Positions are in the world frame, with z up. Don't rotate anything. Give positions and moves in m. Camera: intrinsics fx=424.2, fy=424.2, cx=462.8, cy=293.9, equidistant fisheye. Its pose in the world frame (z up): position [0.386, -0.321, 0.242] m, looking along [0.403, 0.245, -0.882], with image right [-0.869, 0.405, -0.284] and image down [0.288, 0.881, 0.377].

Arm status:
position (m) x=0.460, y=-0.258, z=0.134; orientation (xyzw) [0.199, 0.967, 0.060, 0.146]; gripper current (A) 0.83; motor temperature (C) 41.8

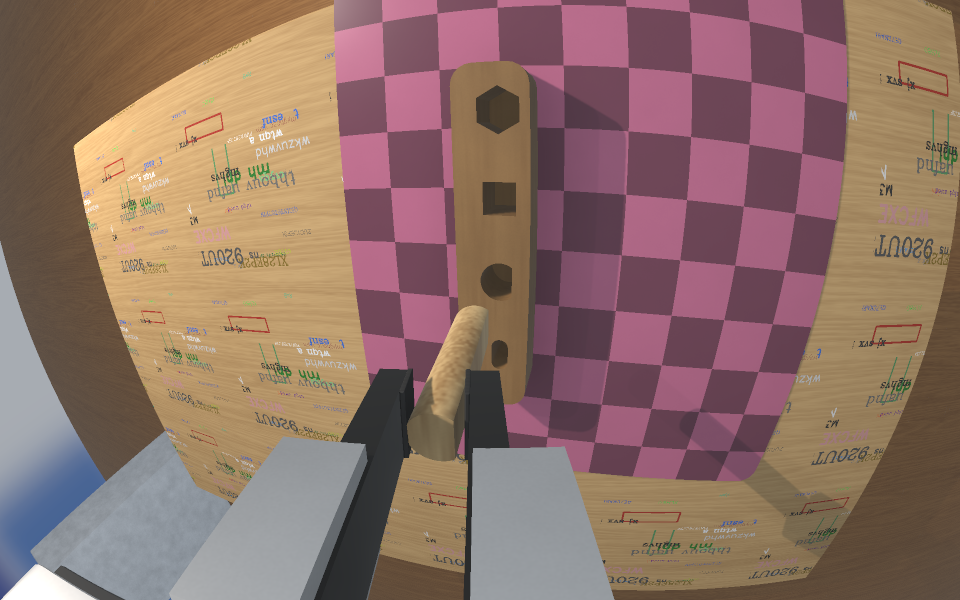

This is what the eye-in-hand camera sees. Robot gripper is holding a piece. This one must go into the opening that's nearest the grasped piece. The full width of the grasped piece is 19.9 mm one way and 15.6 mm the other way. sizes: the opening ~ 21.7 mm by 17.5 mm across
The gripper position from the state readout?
x=0.460, y=-0.258, z=0.134

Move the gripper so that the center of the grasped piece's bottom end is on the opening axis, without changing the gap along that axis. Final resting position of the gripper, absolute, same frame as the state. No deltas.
x=0.458, y=-0.260, z=0.134
